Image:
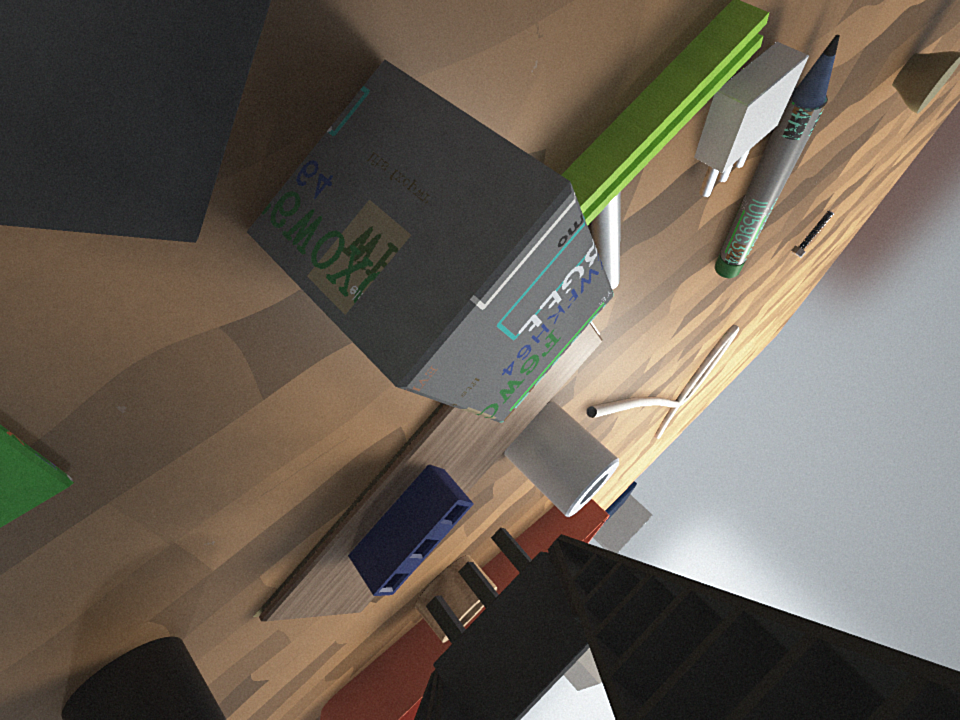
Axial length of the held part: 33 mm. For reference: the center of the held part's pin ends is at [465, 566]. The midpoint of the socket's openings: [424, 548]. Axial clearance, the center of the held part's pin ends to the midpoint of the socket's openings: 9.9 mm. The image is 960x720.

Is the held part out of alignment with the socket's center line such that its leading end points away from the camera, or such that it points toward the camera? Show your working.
Leading end at [465, 566]
30 mm back along its center line: [545, 670]
If it were straight, that would be at [545, 669]
The difference has a component of 0.8 px away from the camera
At about 0.62 px/mm, that's 0.8 / 0.62 = 1.3 mm
Its rear end leans asin(1.3 / 30) = 2° that way, so its leading end points toward the camera
So: Toward
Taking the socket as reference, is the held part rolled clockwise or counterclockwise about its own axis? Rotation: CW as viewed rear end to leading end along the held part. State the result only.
Clockwise
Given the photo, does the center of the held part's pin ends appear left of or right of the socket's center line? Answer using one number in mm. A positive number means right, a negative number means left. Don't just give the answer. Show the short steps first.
Leading end at [465, 566], socket at [424, 548]
Gap along the axis ≈ 9.9 mm
Pushed straight in, it lands at [443, 537]
Its miss has a component of 21.5 px right
Scale that way ≈ 3.95 px/mm
Offset = 21.5 / 3.95 = 5.4 mm
So: 5.4
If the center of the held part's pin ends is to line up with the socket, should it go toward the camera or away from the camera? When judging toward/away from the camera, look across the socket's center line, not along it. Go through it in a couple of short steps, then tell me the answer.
Leading end at [465, 566], socket at [424, 548]
Gap along the axis ≈ 9.9 mm
Pushed straight in, it lands at [443, 537]
Its miss has a component of 3.7 px away from the camera
Scale that way ≈ 1.47 px/mm
Offset = 3.7 / 1.47 = 2.5 mm
So: Toward
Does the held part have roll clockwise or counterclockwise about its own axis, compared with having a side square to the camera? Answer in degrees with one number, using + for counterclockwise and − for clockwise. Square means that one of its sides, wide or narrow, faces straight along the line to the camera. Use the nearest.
17
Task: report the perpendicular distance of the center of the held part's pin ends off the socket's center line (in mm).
6.0
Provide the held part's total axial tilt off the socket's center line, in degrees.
2
